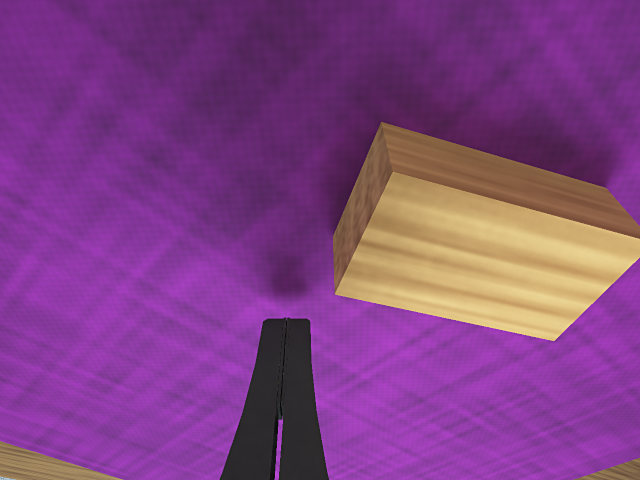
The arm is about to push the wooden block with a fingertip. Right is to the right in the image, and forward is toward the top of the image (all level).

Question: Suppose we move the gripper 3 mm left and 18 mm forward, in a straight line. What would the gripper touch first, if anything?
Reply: Nothing

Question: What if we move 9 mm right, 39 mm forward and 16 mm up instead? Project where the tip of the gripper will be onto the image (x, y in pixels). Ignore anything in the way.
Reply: (320, 254)
